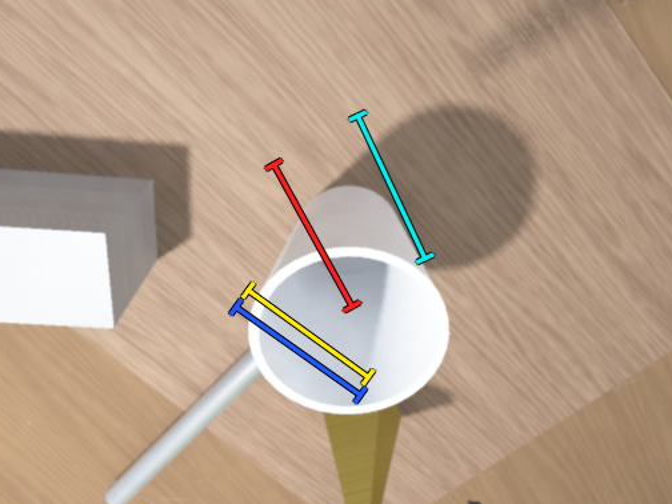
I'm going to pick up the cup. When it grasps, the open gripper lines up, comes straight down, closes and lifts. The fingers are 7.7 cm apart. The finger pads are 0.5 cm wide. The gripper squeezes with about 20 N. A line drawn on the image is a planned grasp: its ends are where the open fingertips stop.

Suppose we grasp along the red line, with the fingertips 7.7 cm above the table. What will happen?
It's held firmly, and lifts cleanly.
